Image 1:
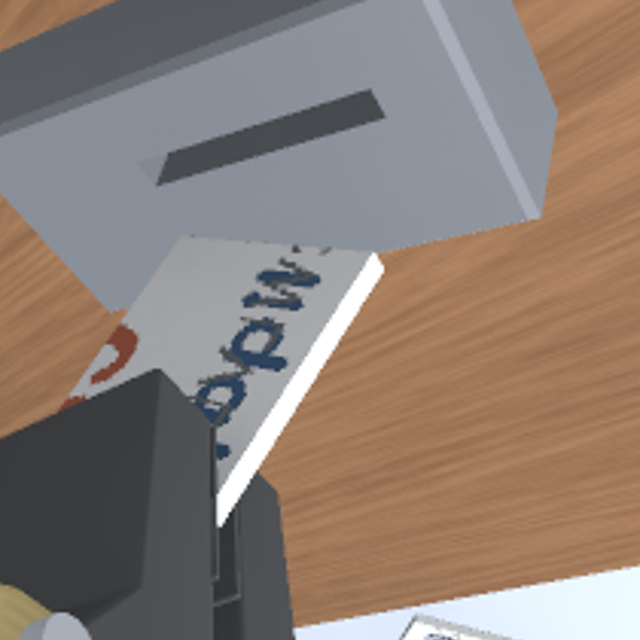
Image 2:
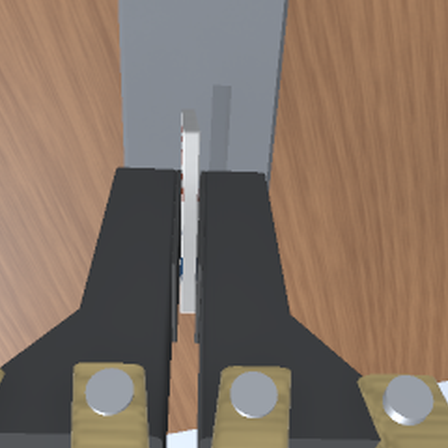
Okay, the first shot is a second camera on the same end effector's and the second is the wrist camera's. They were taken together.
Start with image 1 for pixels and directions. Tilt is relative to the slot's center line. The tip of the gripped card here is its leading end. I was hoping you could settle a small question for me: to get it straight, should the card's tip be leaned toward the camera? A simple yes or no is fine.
No
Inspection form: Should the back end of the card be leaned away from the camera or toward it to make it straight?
The back end should be leaned 13° toward the camera.
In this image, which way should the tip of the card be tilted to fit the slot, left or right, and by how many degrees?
Left, 15 degrees
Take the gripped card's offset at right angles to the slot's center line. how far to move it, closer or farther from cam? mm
closer, 3.3 mm
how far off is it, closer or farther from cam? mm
farther, 3.3 mm
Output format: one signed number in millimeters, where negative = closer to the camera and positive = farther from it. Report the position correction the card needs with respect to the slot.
-3.3
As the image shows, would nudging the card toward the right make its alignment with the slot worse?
Yes
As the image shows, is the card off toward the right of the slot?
Yes
